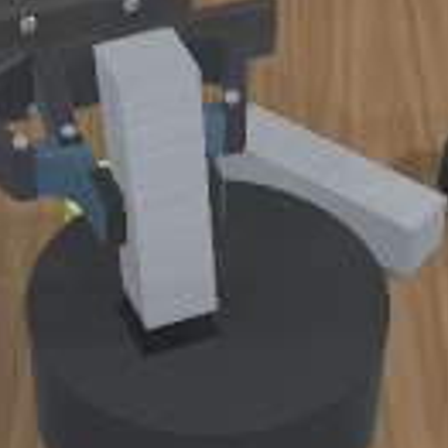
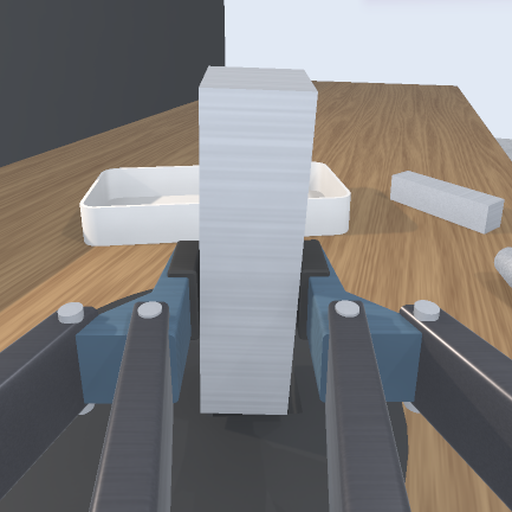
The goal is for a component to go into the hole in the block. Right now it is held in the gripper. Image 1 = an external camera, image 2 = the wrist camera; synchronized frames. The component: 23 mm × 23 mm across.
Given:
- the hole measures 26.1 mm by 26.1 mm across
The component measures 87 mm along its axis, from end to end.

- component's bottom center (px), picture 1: (169, 297)
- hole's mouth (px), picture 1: (167, 318)
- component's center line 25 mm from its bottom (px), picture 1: (163, 234)
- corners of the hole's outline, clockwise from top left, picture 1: (112, 301), (189, 280), (221, 334), (143, 357)
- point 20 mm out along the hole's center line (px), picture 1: (166, 271)
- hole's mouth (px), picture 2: (252, 378)
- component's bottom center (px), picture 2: (244, 377)
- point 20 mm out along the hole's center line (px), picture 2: (252, 321)
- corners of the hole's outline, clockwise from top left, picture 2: (210, 349), (290, 347), (302, 413), (207, 417)
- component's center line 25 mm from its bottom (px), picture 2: (247, 307)
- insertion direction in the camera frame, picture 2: [0.00, 0.96, 0.28]
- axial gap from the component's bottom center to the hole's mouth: 4 mm
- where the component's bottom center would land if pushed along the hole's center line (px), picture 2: (244, 389)
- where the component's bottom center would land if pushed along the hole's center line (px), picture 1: (170, 307)

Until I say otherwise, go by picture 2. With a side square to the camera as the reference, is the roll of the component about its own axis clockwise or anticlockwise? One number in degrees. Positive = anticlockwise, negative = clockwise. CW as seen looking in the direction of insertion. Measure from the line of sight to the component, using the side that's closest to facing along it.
2

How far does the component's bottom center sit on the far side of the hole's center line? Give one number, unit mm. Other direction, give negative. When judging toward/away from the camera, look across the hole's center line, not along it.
-4

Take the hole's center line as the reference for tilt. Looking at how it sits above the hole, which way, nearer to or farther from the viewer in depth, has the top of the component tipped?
Toward the viewer

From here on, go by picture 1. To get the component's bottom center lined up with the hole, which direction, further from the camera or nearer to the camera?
nearer

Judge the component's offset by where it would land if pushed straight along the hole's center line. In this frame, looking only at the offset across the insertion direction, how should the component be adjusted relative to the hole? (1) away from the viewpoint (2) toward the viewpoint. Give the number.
2
